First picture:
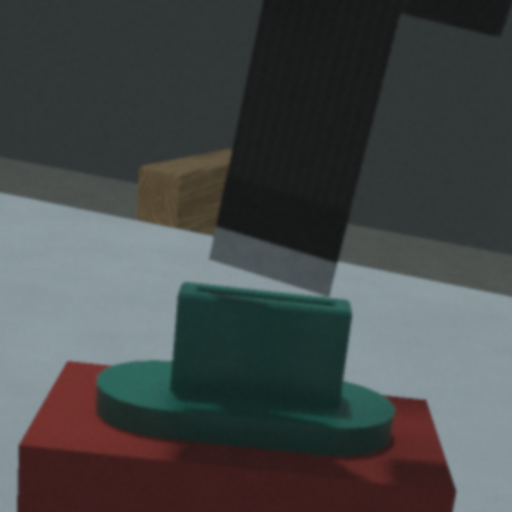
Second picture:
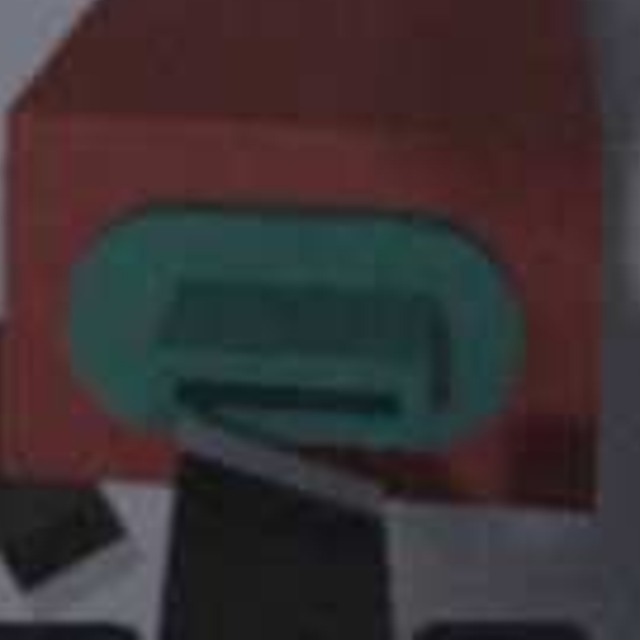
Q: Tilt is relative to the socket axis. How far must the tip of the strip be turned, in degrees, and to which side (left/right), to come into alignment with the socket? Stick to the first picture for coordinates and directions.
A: 6 degrees, right
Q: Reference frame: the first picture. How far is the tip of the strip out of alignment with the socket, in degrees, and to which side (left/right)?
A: 6 degrees, left
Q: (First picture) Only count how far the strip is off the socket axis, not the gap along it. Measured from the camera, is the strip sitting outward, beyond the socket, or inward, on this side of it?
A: Inward
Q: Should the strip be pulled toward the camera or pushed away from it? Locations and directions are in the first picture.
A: pushed
